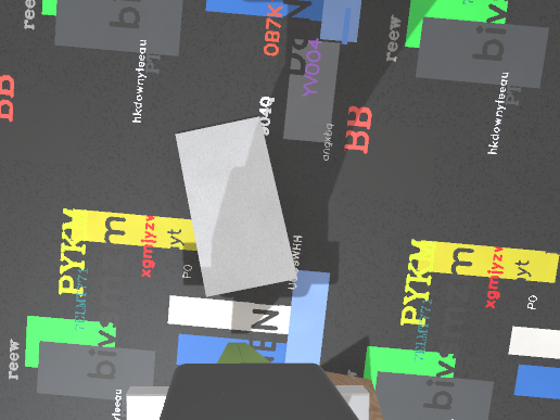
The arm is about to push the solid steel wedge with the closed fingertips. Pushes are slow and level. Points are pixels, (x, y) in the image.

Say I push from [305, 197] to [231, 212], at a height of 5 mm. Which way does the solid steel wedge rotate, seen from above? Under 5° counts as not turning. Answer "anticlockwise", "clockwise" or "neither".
anticlockwise
